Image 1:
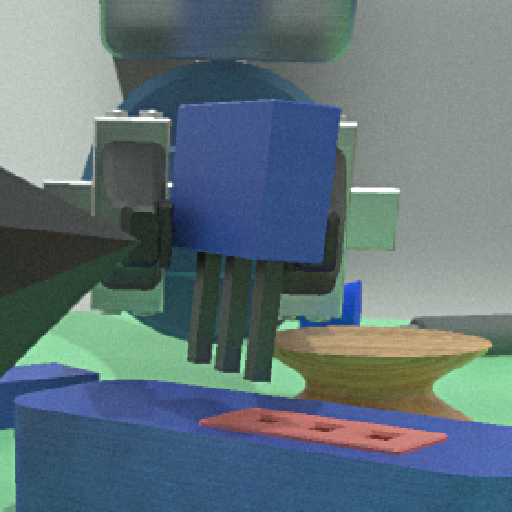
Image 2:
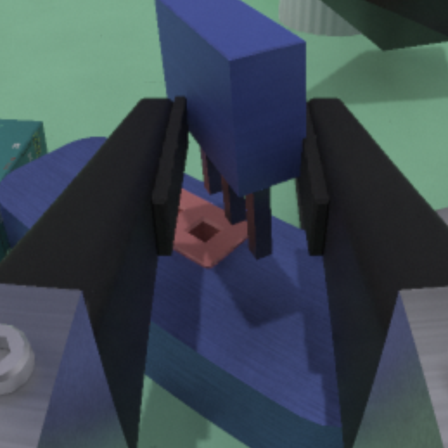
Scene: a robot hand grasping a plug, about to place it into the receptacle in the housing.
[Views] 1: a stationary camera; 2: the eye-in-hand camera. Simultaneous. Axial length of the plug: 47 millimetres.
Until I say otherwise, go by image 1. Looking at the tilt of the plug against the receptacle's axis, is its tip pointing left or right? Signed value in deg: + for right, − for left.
-5

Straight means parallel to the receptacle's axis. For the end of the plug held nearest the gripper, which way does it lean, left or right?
right

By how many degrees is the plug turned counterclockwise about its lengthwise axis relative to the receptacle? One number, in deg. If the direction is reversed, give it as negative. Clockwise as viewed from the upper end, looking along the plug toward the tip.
-27

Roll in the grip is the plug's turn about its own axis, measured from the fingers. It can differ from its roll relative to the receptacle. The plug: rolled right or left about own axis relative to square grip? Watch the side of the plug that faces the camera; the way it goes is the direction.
right

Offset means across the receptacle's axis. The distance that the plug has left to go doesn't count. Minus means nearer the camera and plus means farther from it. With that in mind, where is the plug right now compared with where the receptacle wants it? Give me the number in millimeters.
+11.5 mm

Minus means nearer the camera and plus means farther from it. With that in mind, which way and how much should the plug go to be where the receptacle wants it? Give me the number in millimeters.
-11.5 mm

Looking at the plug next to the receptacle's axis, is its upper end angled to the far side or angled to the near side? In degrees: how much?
2° to the far side

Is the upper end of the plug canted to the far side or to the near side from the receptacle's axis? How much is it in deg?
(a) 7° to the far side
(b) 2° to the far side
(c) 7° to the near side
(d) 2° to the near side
b

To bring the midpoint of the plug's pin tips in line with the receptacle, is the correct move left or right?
right

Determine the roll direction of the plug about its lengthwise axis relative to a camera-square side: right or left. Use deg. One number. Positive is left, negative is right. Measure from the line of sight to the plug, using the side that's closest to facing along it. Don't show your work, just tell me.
-28
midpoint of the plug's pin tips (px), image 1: (226, 371)
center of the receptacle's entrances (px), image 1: (320, 426)
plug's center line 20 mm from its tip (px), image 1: (238, 262)
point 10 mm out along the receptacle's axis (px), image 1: (323, 371)
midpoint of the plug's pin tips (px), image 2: (235, 218)
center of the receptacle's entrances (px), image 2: (167, 208)
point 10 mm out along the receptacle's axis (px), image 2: (165, 175)
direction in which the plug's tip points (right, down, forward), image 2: [0.06, 0.87, 0.49]
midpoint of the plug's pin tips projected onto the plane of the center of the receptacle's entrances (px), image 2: (234, 244)
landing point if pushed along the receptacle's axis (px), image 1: (225, 413)

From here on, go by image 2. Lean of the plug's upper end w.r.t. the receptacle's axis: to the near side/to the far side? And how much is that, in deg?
2° to the near side

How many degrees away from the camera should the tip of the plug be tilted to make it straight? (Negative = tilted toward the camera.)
-2°
